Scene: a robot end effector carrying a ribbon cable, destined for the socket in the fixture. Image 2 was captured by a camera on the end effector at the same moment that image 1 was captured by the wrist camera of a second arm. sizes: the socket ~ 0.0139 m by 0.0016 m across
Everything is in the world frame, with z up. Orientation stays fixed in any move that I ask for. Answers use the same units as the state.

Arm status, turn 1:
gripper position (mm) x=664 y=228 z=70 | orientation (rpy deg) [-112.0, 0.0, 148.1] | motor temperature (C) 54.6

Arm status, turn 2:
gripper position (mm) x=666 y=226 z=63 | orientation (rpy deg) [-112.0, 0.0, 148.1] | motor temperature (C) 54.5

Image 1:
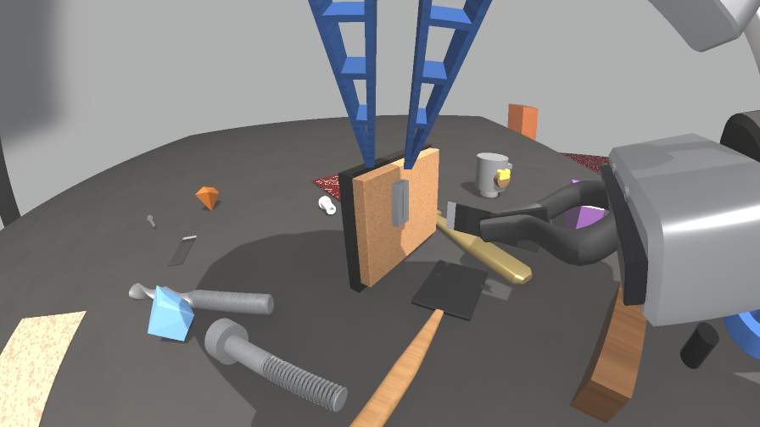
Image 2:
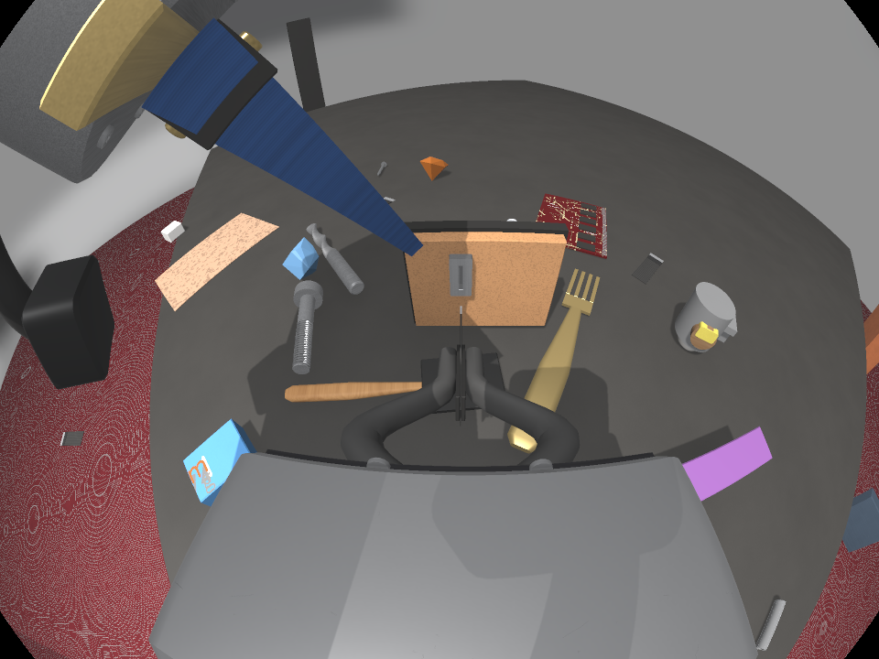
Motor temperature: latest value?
54.5 C

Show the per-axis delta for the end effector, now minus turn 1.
x=2 y=-2 z=-7

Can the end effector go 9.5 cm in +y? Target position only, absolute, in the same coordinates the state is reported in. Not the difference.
x=666 y=321 z=63
